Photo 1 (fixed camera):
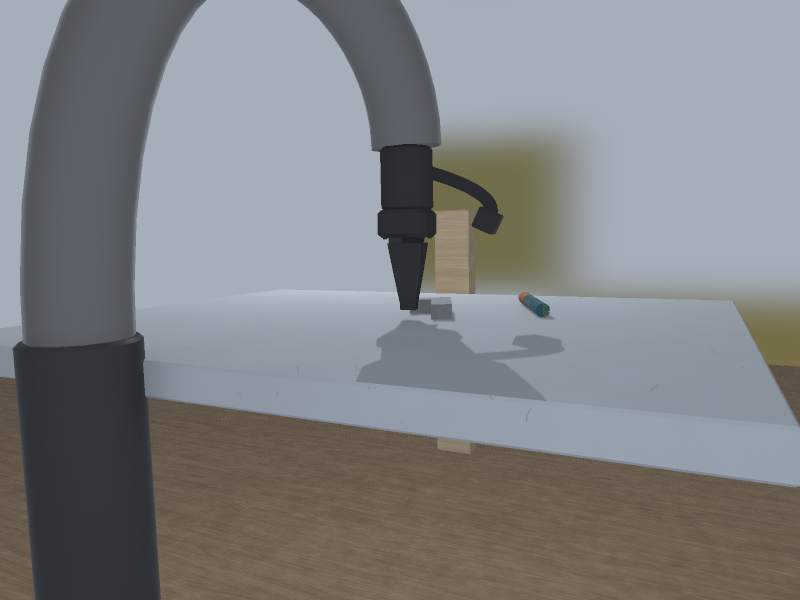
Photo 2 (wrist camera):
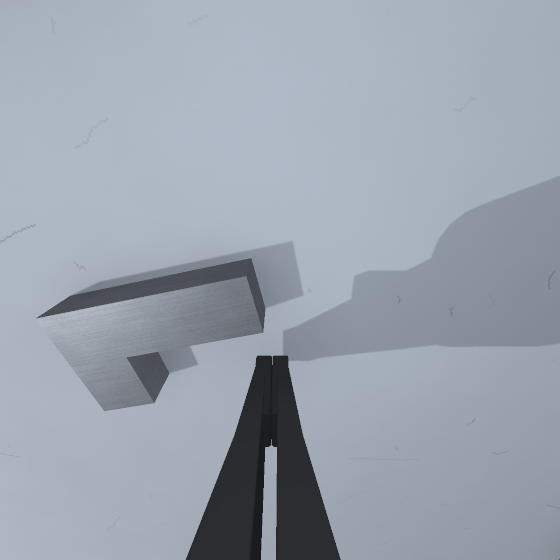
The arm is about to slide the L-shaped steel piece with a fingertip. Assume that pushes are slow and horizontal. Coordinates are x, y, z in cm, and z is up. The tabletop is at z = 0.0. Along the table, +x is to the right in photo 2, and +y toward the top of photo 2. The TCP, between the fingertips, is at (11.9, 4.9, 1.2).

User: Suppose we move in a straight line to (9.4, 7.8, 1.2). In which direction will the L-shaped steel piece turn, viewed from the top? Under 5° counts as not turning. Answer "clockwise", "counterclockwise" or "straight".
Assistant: counterclockwise

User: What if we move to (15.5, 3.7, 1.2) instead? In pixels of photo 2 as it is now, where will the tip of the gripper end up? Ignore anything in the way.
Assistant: (352, 390)

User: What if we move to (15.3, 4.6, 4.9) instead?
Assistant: (381, 468)

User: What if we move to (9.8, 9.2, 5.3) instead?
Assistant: (171, 361)
